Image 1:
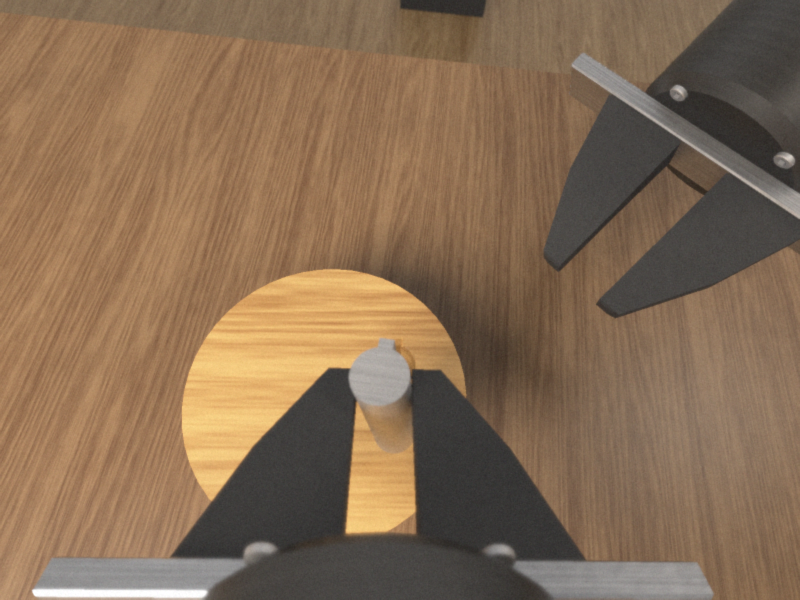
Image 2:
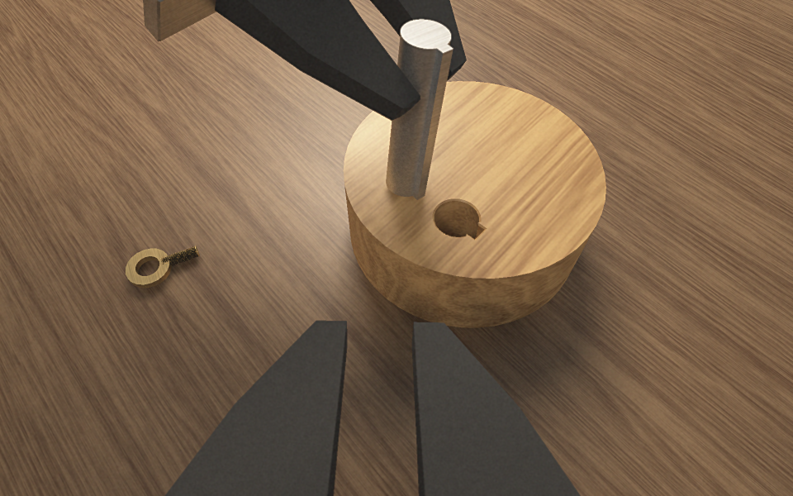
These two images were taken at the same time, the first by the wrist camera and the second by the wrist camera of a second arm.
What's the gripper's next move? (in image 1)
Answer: Swing the grasped keyed peg's tail end 4.7° right, pivoting on its bottom. Twist it 9.8° counterclockwise, as seen from its tail end. Shift the grasped keyed peg 23.9 mm toward the top of the picture. Then push it straight in.

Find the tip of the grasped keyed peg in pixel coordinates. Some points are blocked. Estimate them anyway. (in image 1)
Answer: (394, 432)

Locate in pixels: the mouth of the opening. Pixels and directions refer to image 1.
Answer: (393, 365)

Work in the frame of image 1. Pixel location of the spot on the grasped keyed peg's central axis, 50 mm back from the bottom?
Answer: (382, 388)

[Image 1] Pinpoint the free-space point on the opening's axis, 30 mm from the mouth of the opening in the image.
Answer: (395, 334)

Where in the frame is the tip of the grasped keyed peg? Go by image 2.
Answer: (404, 182)

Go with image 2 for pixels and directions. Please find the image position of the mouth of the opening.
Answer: (456, 217)

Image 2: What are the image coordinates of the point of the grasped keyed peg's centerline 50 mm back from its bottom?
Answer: (421, 64)

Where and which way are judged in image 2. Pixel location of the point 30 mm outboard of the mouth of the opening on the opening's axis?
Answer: (466, 158)

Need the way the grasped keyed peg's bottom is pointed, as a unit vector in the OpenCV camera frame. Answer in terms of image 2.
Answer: [-0.09, 0.59, 0.81]

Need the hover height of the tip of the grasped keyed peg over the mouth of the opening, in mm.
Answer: 0.8 mm

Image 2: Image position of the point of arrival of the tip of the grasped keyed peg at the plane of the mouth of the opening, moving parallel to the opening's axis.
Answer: (404, 183)

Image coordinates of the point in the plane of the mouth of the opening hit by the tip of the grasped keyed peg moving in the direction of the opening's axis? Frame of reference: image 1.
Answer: (394, 432)
